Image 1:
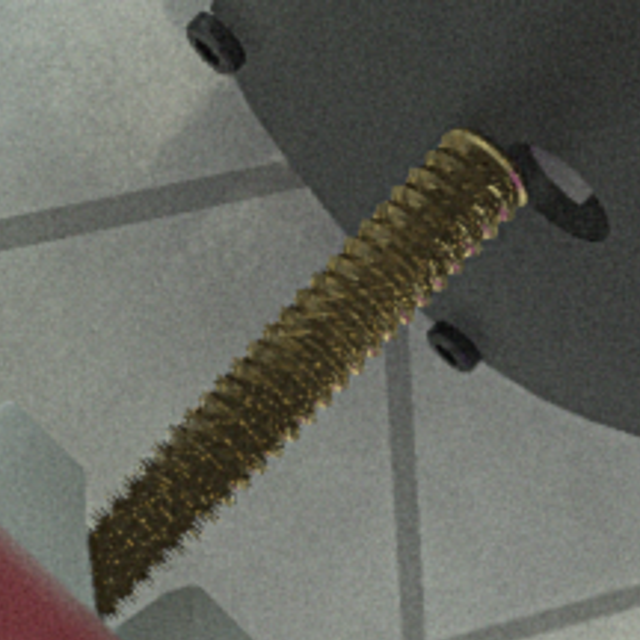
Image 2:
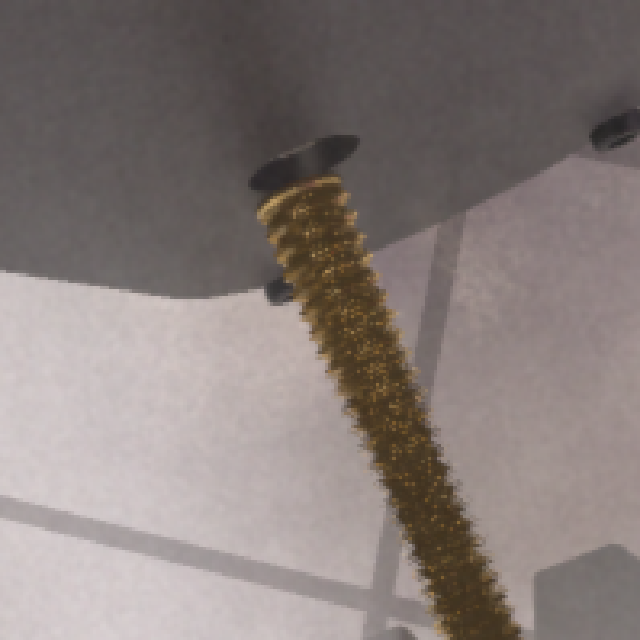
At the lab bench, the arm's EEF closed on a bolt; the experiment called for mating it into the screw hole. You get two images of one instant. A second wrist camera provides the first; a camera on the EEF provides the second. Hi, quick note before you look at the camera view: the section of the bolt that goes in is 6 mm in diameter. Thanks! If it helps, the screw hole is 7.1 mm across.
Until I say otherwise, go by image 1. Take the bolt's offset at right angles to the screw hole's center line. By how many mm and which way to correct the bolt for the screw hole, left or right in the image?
3.7 mm right

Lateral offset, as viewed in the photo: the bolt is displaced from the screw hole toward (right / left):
Left

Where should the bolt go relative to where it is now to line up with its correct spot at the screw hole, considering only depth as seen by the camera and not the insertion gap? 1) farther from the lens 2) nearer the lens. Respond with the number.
2

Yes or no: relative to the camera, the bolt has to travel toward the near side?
Yes

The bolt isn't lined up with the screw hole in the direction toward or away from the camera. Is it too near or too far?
Too far
